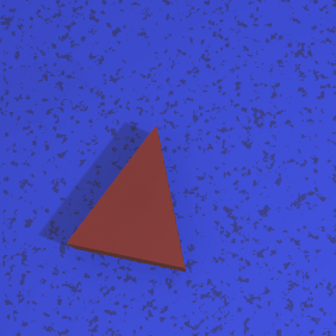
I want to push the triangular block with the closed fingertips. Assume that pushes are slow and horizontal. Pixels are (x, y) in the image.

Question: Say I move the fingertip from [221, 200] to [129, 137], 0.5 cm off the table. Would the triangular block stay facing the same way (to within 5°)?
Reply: No
